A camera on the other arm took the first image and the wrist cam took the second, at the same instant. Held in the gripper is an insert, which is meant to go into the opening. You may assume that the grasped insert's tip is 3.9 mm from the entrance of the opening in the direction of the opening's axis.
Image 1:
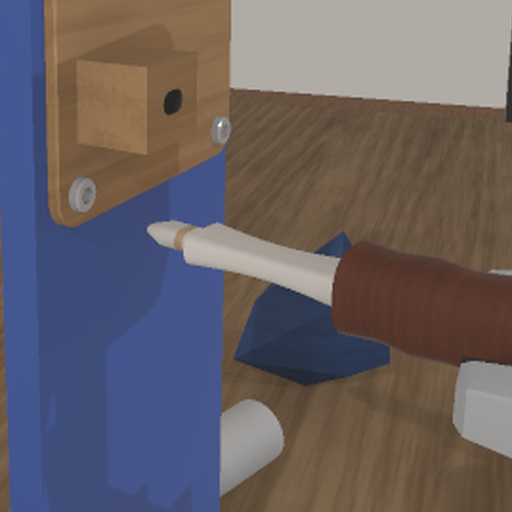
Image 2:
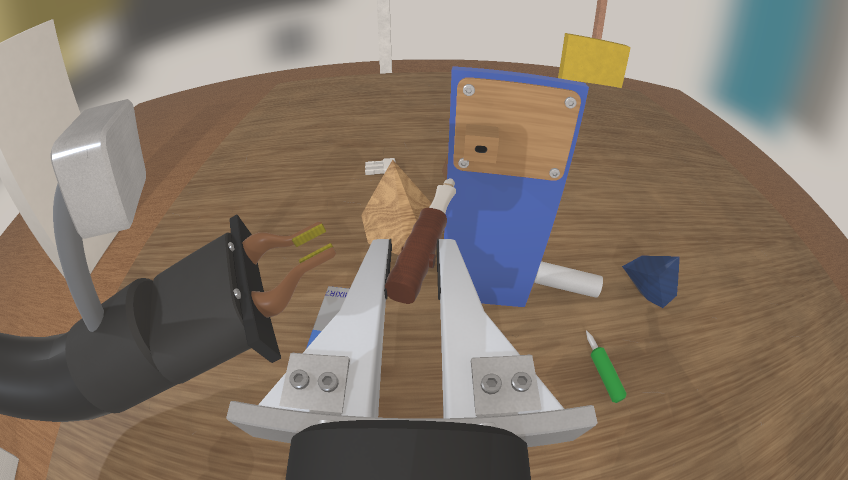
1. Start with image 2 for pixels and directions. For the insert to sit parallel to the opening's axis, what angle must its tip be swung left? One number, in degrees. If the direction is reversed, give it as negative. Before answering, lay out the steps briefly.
Tip at (451, 179)
50 mm back along its center line: (420, 247)
If it were straight, that would be at (439, 252)
The difference has a component of 20.0 px left
At about 2.68 px/mm, that's 20.0 / 2.68 = 7.5 mm
Its rear end leans asin(7.5 / 50) = 9° that way, so its tip points right
Final answer: 9

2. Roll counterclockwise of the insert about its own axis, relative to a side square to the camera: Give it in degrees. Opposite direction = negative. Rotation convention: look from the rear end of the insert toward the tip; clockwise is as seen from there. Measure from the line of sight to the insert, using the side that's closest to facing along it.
17

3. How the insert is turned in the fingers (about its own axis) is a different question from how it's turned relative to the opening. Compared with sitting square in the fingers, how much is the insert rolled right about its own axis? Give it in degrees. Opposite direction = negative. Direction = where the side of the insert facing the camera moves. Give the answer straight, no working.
0

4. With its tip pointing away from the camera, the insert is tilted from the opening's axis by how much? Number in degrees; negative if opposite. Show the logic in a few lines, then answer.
Tip at (451, 179)
50 mm back along its center line: (420, 247)
If it were straight, that would be at (439, 252)
The difference has a component of 1.6 px closer to the camera
At about 1.91 px/mm, that's 1.6 / 1.91 = 0.8 mm
Its rear end leans asin(0.8 / 50) = 1° that way, so its tip points farther from the camera
Final answer: 1

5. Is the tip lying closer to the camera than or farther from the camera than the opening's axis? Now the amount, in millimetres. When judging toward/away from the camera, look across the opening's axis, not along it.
farther, 16.0 mm

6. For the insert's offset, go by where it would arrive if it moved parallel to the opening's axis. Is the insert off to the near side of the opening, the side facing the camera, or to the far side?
far
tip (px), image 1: (151, 228)
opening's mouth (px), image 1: (173, 101)
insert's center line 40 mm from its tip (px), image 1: (418, 304)
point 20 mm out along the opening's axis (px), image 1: (295, 118)
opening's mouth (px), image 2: (481, 149)
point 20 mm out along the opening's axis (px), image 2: (480, 171)
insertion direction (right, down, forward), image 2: [0.14, -0.67, 0.72]
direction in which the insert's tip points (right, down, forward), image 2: [0.29, -0.64, 0.71]
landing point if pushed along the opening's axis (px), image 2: (451, 175)
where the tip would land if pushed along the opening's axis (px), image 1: (129, 223)
